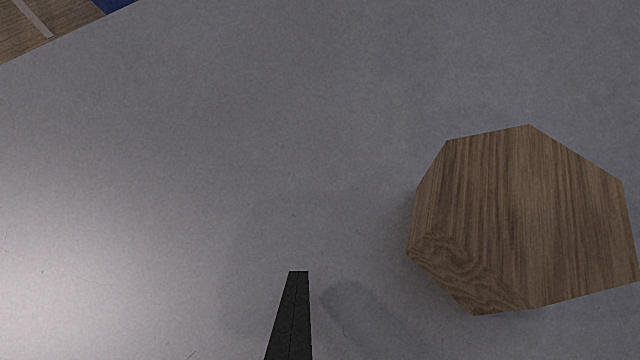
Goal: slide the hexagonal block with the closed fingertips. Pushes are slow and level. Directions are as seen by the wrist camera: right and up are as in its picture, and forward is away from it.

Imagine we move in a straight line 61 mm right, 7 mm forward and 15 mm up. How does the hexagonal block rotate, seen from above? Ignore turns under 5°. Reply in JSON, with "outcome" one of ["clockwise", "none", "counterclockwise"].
{"outcome": "none"}

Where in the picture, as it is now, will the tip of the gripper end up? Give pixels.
(436, 243)

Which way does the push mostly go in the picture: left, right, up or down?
right

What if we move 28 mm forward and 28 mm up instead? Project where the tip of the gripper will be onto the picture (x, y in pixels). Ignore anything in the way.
(303, 207)

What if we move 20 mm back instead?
(295, 301)
